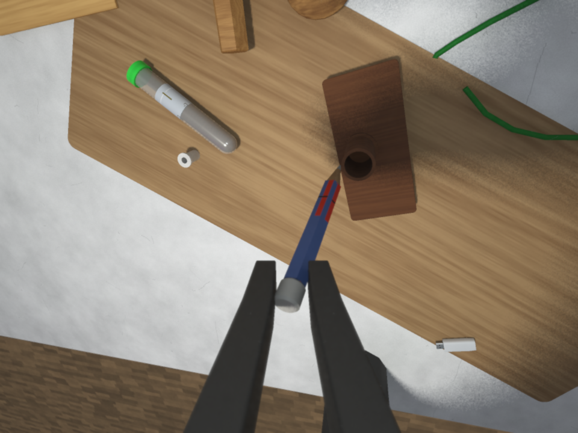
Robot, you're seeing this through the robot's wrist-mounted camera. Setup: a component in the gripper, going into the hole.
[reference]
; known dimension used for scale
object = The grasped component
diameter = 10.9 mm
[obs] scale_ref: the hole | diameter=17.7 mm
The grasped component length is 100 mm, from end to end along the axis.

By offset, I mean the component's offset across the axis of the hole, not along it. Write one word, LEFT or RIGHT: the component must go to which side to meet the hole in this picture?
RIGHT

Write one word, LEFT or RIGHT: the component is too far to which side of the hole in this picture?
LEFT

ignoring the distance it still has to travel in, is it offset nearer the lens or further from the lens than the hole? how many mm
nearer the lens, 1 mm

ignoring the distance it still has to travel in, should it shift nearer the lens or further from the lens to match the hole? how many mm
further from the lens, 1 mm

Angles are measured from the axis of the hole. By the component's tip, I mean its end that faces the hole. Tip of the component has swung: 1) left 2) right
2

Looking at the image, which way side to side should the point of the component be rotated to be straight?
Left

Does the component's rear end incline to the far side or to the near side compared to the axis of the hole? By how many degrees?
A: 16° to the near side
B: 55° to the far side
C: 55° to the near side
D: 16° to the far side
D

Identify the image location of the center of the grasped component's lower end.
[339, 165]

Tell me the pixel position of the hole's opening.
[358, 165]

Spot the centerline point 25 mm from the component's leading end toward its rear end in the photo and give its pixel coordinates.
[330, 189]

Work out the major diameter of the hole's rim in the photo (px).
28

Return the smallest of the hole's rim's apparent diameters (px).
26

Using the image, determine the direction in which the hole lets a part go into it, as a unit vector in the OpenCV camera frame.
[0.23, -0.43, 0.87]

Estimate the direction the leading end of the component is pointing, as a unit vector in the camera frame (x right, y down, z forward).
[0.32, -0.65, 0.69]

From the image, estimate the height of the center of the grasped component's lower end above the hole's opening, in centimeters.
1.4

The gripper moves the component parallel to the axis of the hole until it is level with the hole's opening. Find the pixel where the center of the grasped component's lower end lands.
[341, 159]
